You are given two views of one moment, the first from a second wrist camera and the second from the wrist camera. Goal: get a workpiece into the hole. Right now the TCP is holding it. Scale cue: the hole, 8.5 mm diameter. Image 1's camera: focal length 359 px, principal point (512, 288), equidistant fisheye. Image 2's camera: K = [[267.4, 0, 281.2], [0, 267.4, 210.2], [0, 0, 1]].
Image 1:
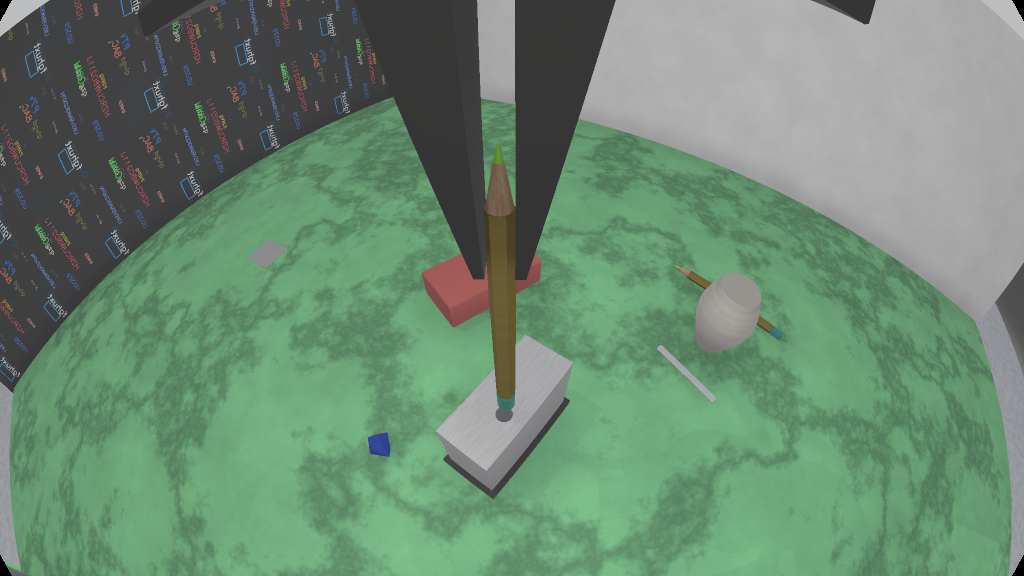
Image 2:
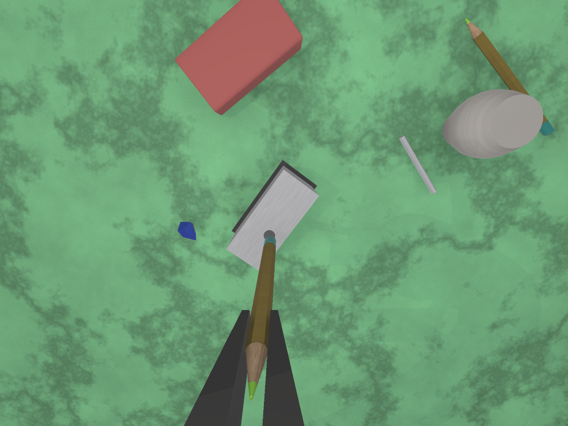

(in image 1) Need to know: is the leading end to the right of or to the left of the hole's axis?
right
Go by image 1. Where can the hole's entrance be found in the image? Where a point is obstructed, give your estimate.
(504, 414)
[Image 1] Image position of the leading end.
(506, 403)
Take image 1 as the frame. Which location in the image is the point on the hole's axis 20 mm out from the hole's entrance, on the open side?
(503, 396)
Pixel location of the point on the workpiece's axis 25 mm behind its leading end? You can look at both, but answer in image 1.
(505, 376)
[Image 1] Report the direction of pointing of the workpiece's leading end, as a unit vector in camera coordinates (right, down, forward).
[0.00, 0.69, 0.73]
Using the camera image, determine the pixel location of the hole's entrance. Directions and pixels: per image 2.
(269, 235)
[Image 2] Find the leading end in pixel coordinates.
(270, 241)
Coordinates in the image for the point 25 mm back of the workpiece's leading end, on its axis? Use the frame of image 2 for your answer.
(268, 255)
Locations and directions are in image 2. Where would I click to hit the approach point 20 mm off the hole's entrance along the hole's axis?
(268, 245)
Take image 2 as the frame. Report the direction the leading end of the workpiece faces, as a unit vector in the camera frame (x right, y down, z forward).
[0.00, -0.22, 0.97]
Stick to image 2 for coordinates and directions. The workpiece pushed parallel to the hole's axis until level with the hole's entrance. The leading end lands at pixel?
(271, 235)
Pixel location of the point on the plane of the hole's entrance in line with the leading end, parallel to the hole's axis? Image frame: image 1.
(506, 414)
